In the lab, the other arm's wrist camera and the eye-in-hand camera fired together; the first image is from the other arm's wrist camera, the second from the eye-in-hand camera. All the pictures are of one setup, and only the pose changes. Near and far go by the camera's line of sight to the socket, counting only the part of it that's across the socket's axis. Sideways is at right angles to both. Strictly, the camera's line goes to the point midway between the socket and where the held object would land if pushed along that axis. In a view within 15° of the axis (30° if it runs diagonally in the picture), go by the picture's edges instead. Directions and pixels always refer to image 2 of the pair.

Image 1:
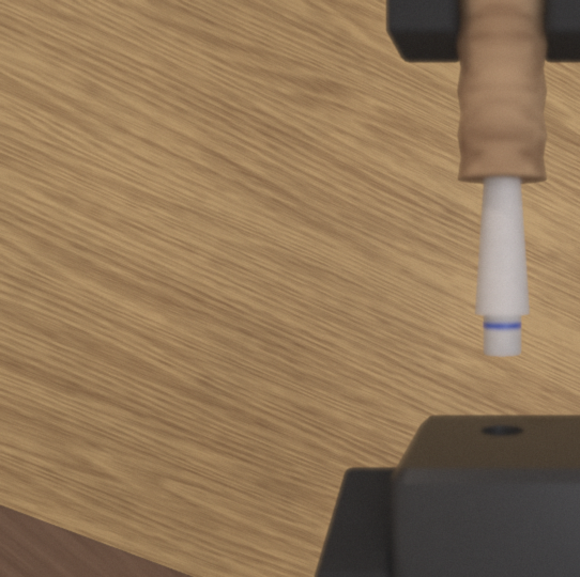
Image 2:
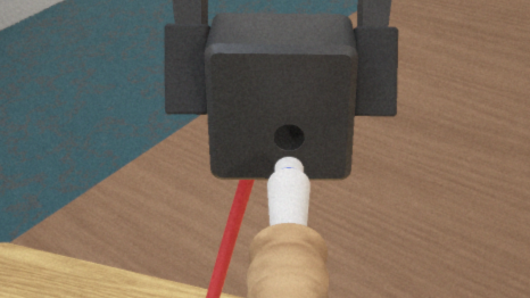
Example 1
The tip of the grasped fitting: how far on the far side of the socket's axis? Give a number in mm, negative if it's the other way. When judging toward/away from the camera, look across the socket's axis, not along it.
0.0
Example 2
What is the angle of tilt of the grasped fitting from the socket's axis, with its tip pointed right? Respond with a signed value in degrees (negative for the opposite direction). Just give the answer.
0.0
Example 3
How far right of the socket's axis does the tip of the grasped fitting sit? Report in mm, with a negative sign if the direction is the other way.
0.0
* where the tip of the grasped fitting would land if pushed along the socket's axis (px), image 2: (289, 137)

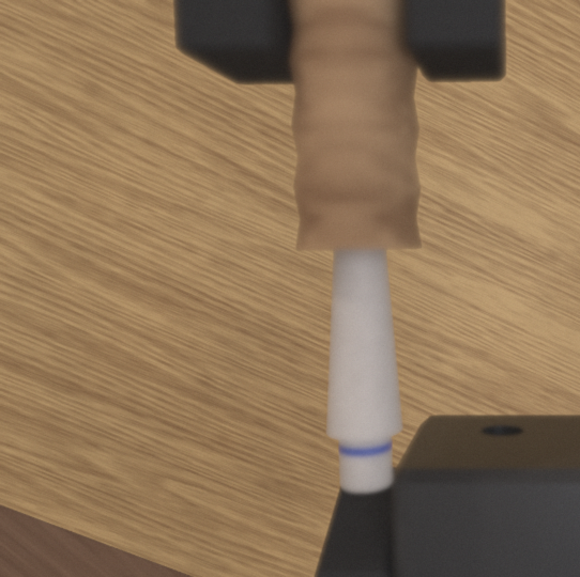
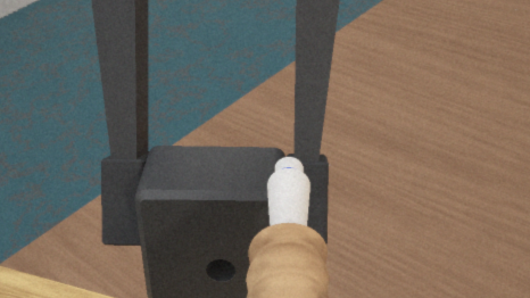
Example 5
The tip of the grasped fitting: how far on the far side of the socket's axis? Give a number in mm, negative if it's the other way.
-27.9
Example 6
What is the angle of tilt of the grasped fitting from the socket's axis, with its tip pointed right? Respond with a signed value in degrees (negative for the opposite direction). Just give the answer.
-0.5
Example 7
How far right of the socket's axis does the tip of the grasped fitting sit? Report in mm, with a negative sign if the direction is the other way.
+11.5
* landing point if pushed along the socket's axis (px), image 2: (289, 165)

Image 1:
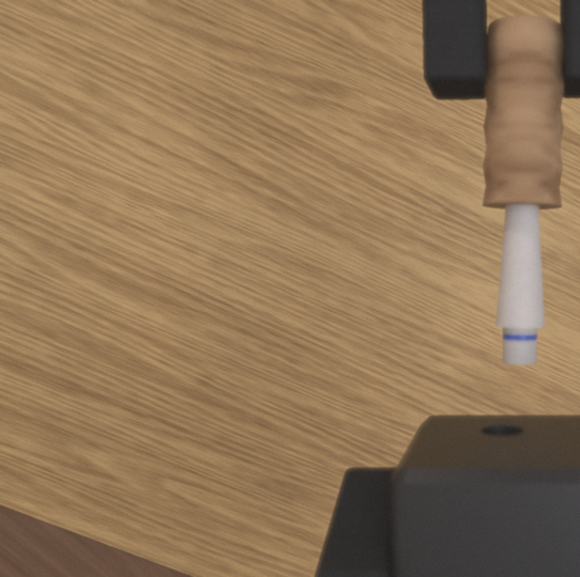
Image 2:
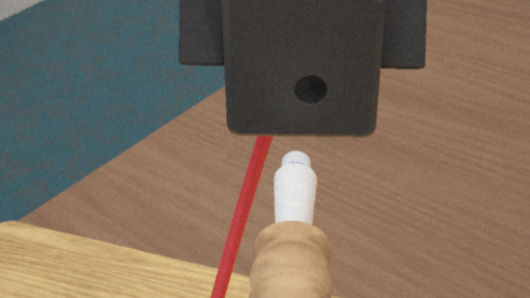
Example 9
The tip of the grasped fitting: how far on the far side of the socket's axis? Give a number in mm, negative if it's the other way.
+10.9
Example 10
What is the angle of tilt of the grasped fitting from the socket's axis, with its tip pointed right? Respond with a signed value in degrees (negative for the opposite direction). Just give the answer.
+1.0
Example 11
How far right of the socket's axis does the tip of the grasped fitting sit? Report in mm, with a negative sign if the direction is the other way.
-2.7
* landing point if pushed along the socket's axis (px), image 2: (296, 139)

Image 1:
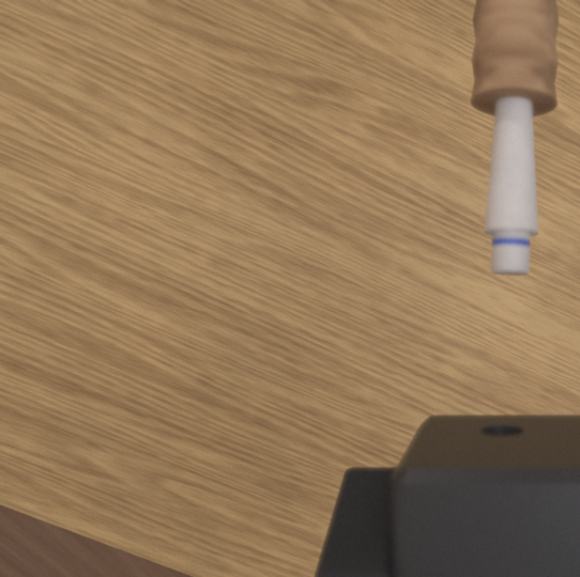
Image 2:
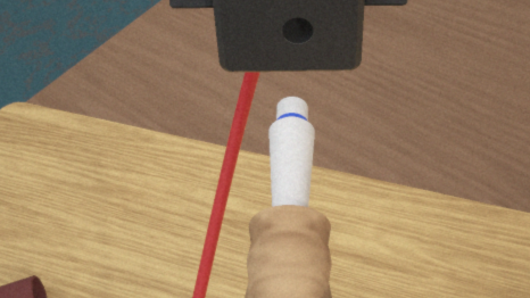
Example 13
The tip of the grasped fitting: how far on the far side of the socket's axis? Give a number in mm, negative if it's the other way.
-0.1
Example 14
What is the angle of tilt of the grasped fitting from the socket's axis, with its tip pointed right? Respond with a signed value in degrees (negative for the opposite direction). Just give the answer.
+1.2
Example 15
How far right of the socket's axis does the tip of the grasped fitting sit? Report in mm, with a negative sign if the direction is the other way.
-1.2
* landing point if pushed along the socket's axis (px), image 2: (291, 30)

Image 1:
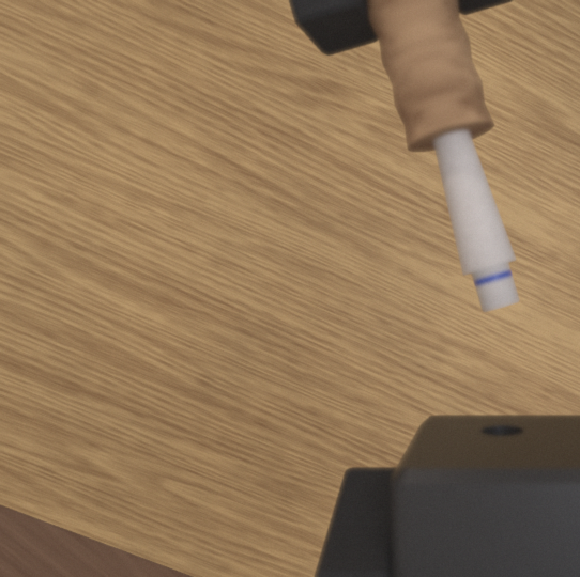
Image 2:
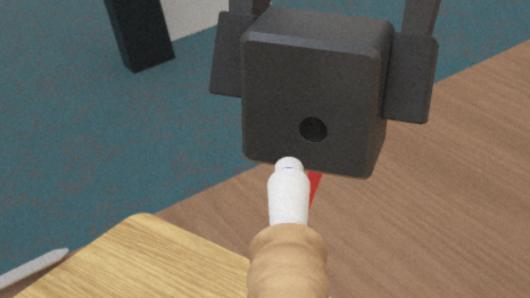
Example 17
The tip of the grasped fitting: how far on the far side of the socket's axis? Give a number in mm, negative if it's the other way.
-1.3
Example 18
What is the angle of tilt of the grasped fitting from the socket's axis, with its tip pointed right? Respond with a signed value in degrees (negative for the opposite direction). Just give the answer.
-15.4
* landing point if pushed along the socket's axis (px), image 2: (313, 124)
